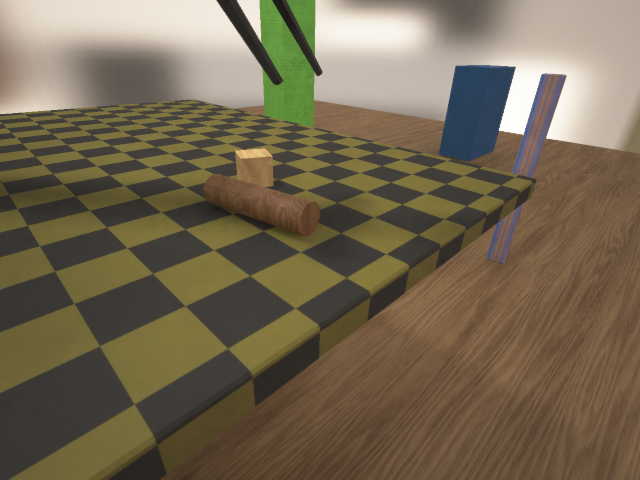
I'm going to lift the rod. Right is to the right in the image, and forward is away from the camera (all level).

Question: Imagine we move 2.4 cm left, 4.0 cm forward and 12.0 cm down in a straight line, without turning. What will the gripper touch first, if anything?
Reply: The rod
